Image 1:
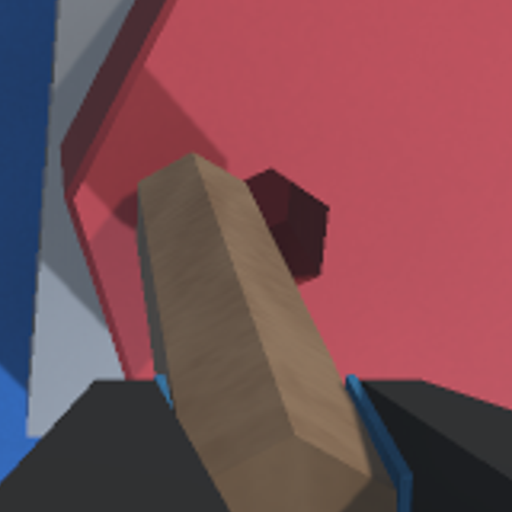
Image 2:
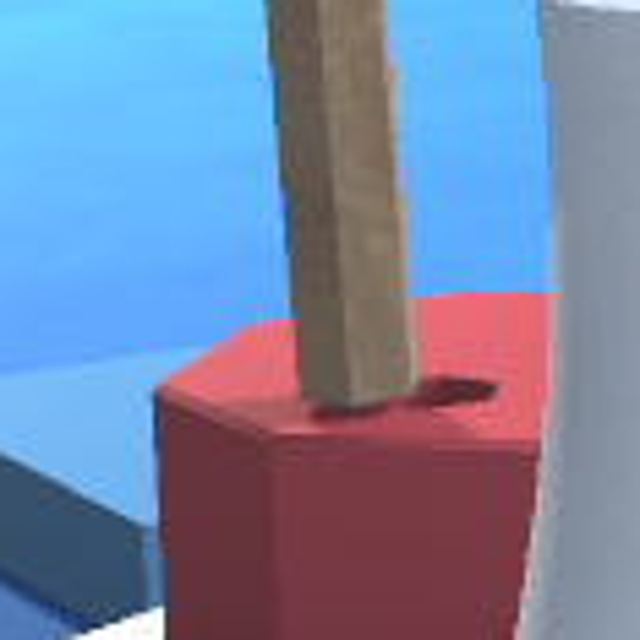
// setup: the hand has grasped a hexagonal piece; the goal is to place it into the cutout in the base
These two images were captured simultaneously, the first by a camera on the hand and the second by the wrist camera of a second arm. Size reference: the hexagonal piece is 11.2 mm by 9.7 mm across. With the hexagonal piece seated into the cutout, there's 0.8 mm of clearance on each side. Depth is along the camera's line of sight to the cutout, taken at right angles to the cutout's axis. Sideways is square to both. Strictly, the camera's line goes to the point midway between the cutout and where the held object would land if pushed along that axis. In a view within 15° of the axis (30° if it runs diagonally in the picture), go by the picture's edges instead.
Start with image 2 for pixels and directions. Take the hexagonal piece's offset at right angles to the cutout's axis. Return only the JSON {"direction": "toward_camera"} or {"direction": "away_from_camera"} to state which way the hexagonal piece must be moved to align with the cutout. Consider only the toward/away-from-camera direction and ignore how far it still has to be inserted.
{"direction": "away_from_camera"}
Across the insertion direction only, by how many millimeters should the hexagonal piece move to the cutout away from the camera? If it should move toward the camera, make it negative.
+4.0 mm
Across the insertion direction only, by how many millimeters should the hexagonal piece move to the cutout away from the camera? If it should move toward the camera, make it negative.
+4.0 mm
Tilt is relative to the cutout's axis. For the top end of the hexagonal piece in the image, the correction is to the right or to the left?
right
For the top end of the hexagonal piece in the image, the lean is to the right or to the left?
left
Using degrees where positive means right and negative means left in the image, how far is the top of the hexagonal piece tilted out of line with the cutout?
-2°
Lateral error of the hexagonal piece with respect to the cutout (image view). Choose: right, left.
Left
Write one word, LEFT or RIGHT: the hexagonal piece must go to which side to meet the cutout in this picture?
RIGHT
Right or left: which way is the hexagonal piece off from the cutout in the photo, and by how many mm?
Left, 6.1 mm
